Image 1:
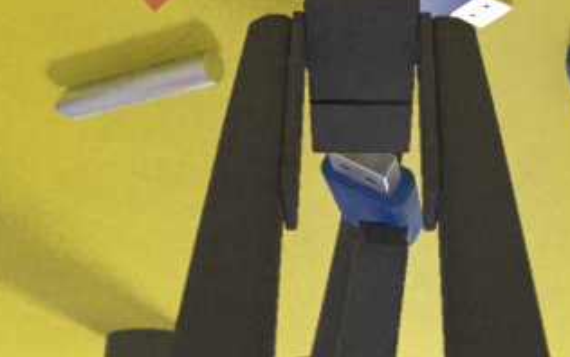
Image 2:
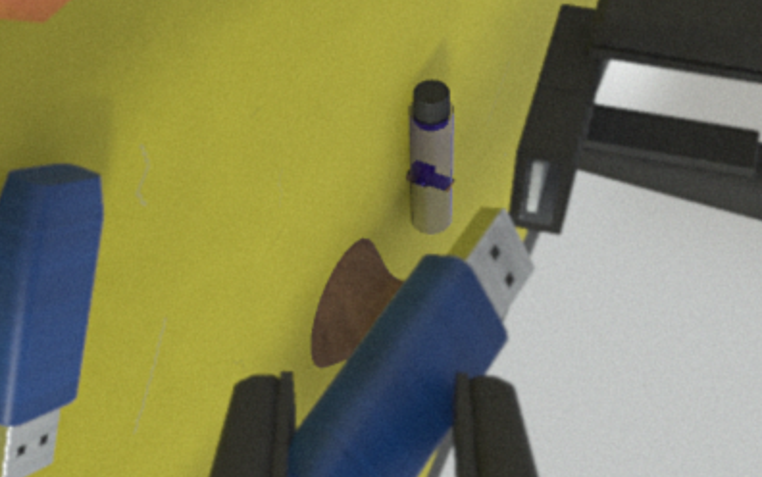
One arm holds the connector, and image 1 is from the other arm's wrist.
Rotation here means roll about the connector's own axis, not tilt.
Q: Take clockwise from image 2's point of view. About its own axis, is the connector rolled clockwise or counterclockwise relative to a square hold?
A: Counterclockwise

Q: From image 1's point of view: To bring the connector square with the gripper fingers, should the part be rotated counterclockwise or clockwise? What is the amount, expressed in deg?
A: Counterclockwise, 33°

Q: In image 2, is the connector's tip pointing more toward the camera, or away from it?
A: Away

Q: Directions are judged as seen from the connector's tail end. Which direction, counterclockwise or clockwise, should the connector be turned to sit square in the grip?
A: Clockwise

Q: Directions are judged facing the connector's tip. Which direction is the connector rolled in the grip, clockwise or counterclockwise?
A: Clockwise
